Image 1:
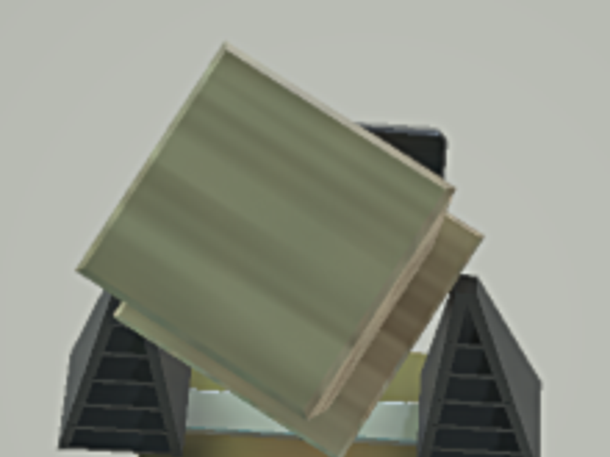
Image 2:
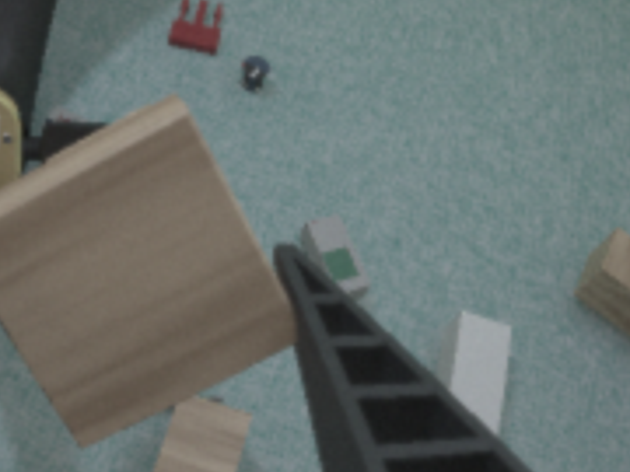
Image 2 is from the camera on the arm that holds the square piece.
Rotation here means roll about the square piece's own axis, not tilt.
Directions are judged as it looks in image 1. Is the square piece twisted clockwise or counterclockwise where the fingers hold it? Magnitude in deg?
29° clockwise
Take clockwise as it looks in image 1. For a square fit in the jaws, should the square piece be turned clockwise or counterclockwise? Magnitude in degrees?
29° counterclockwise
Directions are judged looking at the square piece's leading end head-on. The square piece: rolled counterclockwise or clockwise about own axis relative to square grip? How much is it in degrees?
29° clockwise
